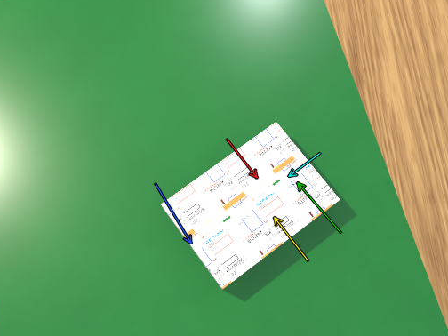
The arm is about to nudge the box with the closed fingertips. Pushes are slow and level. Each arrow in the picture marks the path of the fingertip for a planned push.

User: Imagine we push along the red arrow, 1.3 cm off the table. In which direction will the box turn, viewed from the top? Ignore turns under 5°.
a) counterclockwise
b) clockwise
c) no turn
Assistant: b
